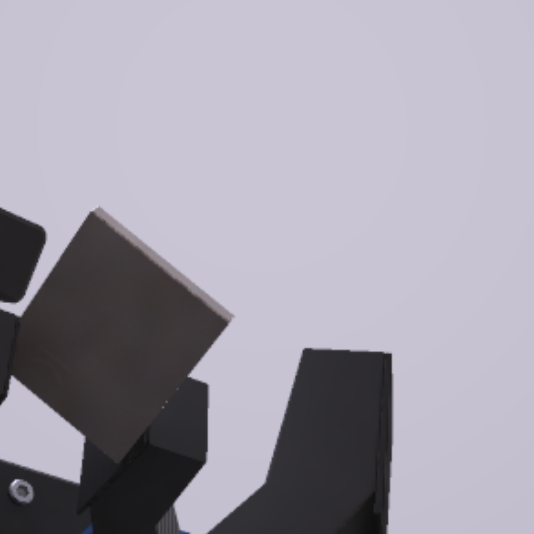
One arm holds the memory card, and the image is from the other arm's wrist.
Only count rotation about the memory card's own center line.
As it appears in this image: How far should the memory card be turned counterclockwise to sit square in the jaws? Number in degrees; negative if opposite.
29
